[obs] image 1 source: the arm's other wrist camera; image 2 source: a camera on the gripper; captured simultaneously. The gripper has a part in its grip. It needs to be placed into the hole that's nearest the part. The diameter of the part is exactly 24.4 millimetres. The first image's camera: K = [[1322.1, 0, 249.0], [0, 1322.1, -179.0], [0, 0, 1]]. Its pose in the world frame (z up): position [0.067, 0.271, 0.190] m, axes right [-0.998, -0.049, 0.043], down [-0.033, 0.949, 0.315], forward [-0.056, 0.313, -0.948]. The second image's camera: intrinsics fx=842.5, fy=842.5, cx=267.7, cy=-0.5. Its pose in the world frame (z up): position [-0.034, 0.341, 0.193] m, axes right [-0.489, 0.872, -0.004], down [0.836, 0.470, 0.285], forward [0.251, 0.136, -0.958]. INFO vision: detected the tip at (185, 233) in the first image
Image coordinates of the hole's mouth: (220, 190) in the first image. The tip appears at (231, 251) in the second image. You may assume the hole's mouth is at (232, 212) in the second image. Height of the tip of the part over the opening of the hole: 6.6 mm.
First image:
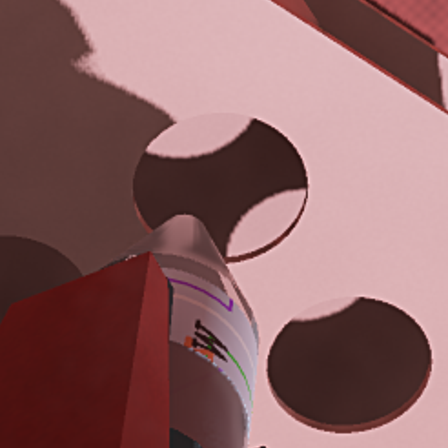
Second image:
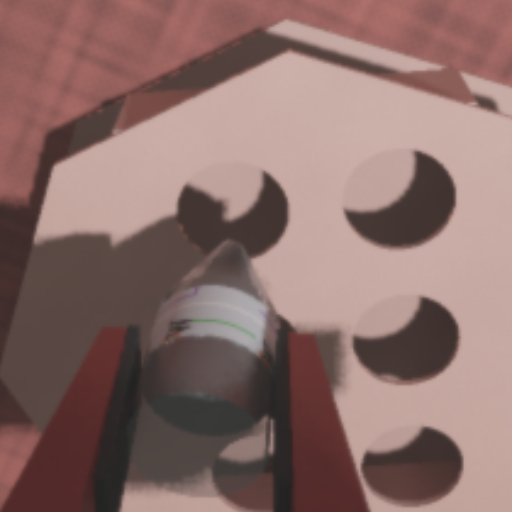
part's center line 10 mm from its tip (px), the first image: (175, 277)
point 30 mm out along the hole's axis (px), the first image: (225, 329)
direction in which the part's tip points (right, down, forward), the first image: [0.08, -0.30, 0.95]
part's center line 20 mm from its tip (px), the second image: (219, 317)
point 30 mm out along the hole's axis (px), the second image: (225, 295)
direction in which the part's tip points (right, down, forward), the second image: [0.08, -0.38, 0.92]
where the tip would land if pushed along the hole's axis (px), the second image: (232, 235)
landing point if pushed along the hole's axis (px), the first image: (185, 205)

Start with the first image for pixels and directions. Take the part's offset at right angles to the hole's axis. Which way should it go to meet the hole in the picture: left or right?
Right

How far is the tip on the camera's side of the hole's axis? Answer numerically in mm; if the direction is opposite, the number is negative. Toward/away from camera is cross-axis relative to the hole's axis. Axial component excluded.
-2.5

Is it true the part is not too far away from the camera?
No

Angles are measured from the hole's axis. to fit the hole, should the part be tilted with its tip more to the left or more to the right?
left
